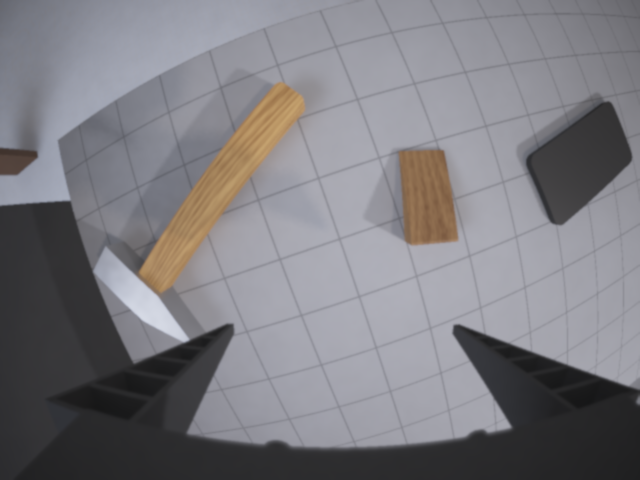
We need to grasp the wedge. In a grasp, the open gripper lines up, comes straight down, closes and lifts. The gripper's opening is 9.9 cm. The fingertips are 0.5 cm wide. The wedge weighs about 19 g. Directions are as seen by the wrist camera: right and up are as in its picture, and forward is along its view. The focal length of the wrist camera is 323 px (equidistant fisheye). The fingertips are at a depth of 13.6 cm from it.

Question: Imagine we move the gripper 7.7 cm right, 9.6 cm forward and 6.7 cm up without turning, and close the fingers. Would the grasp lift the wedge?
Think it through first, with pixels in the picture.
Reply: Open fingertips: (373, 201) and (492, 206)
Their height above the table: 0.9 cm
Way in: clear.
The fingers overlap it by 0.6 cm from their tips.
Width at the pads: 3.7 cm
Once gripped, the pads press on it head-on.
Weight: about 19 g
Center of mass: (428, 206), 0.3 cm horizontally from the middle of where it's gripped
The pads can hold that.
Answer: Yes.

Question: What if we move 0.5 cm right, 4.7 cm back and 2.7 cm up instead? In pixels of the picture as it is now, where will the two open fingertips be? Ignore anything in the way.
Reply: (206, 282) and (524, 282)

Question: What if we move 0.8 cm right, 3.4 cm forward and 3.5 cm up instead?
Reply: (263, 248) and (444, 251)

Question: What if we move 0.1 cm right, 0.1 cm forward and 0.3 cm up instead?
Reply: (236, 322) and (453, 323)

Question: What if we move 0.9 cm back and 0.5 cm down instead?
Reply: (229, 344) and (459, 344)

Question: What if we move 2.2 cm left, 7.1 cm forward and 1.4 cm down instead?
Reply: (231, 318) and (378, 322)

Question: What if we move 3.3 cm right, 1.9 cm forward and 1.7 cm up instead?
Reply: (309, 286) and (495, 285)

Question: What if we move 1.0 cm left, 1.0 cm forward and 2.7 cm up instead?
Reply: (218, 266) and (429, 269)

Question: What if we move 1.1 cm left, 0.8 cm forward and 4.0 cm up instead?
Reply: (213, 238) and (427, 241)
